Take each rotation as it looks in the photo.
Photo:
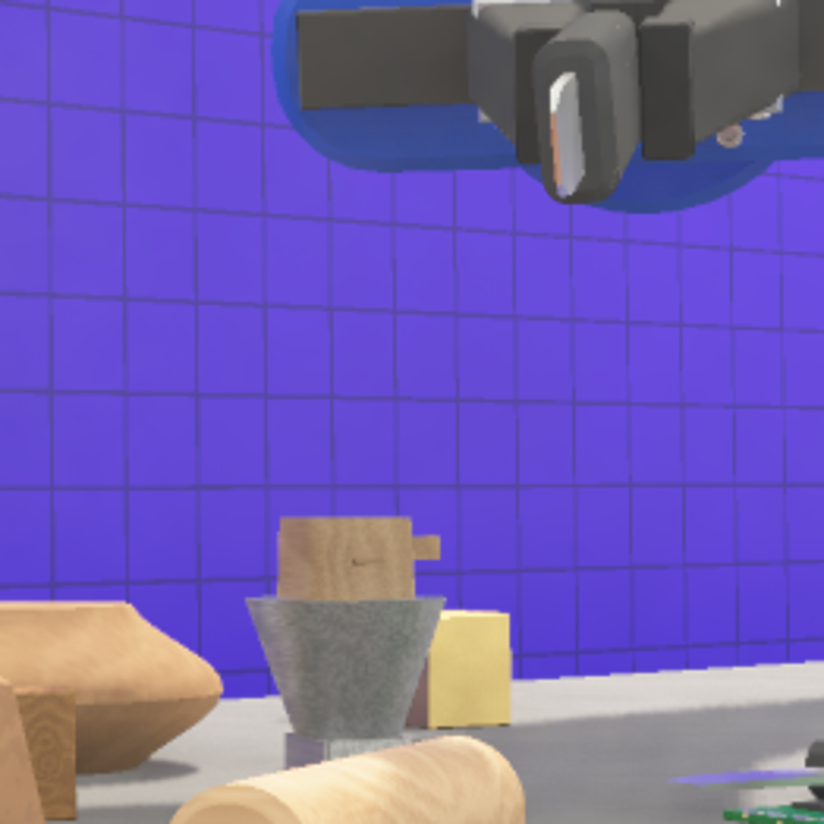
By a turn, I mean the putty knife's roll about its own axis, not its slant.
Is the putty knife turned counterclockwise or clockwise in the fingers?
counterclockwise
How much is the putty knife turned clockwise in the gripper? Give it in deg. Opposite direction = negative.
-3.3
